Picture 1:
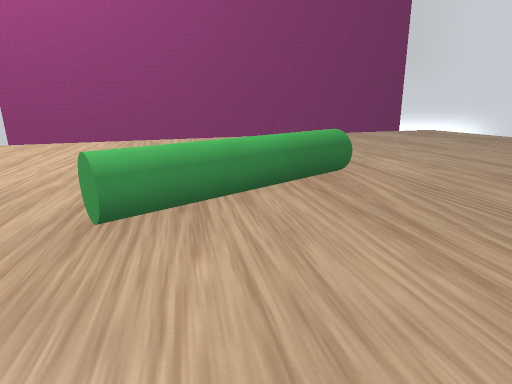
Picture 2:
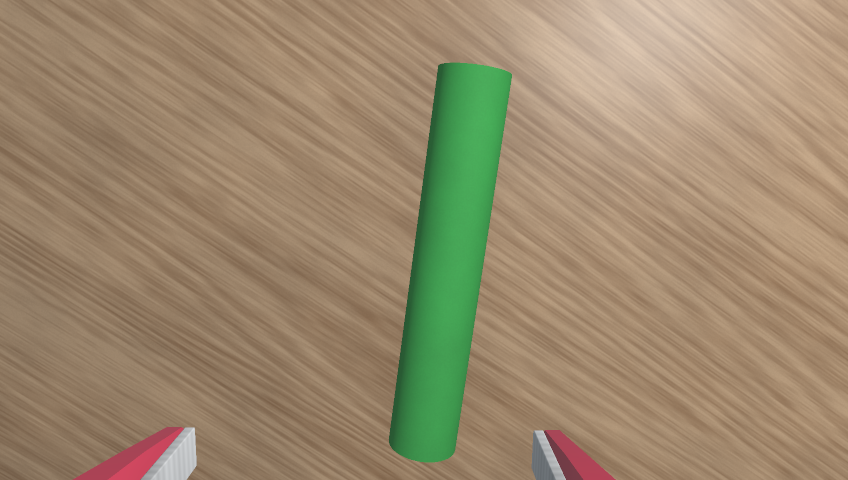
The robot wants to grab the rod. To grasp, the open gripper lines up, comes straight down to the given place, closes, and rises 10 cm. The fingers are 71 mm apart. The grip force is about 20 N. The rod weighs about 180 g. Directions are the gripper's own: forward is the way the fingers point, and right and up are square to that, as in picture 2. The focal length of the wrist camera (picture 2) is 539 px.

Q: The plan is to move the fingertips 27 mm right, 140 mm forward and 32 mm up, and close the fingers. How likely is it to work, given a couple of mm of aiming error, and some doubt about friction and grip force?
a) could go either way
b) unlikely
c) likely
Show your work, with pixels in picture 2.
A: Open fingertips: [375, 220] and [529, 222]
Their height above the table: 41 mm
Way in: clear.
Between the pads: nothing. They close 5 mm short of it.
Answer: b

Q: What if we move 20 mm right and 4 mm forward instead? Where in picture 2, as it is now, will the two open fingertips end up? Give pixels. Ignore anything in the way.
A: [298, 437] and [620, 439]

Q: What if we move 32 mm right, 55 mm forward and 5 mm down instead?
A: [369, 370] and [594, 372]
